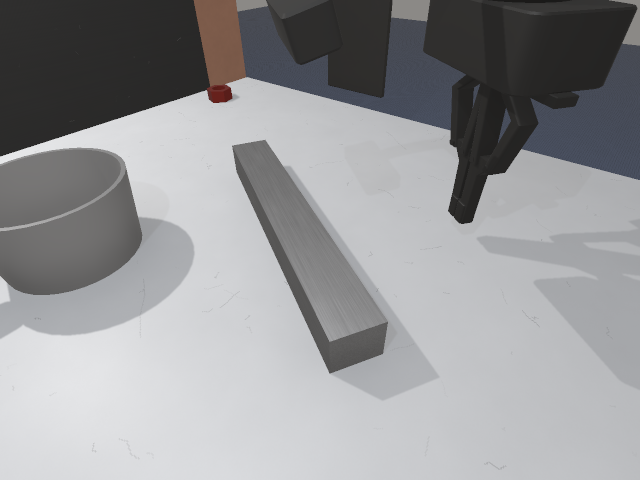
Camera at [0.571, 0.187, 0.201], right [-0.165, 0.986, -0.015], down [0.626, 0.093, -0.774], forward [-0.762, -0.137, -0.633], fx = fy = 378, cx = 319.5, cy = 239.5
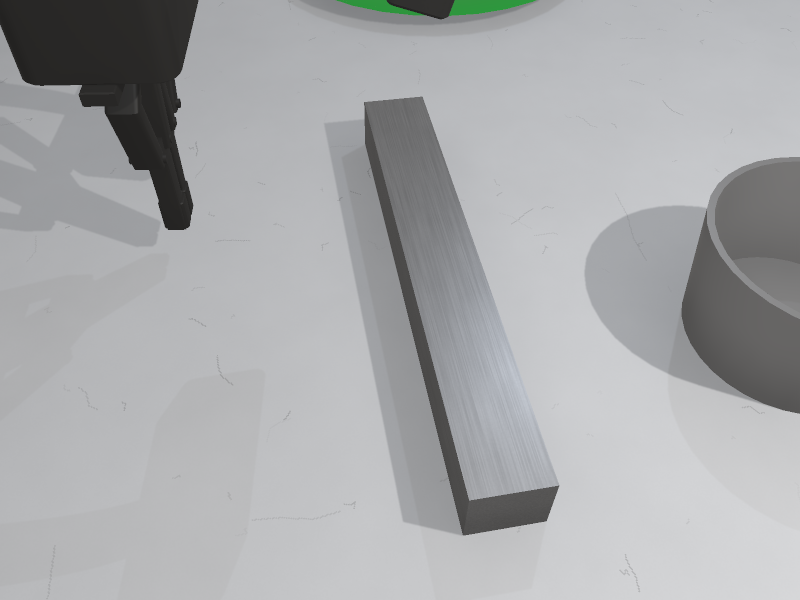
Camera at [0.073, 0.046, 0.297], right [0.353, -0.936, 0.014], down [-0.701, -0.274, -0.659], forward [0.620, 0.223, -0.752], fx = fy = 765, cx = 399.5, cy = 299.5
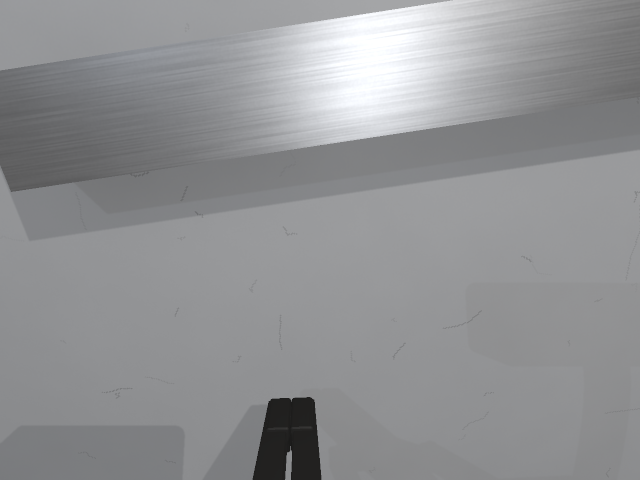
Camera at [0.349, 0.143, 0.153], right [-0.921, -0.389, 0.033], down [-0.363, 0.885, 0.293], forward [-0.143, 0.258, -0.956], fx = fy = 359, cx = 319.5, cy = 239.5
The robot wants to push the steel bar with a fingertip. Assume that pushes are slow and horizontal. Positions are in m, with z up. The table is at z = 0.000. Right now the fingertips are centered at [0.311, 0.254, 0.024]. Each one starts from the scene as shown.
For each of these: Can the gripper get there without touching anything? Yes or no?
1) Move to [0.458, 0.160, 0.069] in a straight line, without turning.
Yes
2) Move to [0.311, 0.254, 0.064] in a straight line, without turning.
Yes
